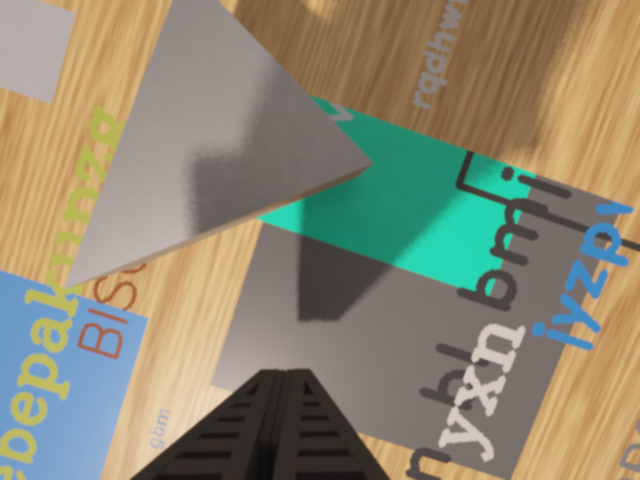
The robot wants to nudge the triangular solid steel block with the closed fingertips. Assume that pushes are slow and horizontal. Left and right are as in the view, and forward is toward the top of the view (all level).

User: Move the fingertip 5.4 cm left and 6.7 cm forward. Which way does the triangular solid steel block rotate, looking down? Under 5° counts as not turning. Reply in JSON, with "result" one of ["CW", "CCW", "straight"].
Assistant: {"result": "CW"}

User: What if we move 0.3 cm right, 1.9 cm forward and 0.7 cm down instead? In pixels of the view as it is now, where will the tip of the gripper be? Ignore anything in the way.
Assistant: [298, 319]

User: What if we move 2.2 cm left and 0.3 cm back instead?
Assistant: [207, 404]
